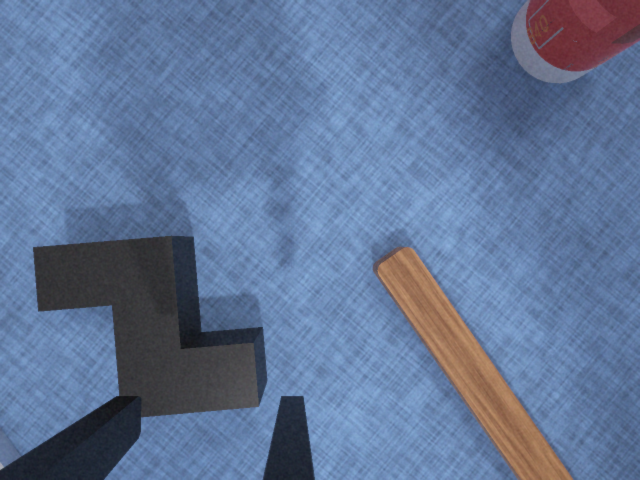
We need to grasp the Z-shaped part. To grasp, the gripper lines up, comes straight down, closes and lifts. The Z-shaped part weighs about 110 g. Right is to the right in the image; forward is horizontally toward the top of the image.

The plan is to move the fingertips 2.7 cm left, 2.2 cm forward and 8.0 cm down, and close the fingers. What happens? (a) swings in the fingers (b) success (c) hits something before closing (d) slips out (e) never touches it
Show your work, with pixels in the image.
Open fingertips: (154, 304) and (240, 304)
Their height above the table: 0.3 cm
Way in: a finger hits the Z-shaped part at (114, 326).
Answer: c
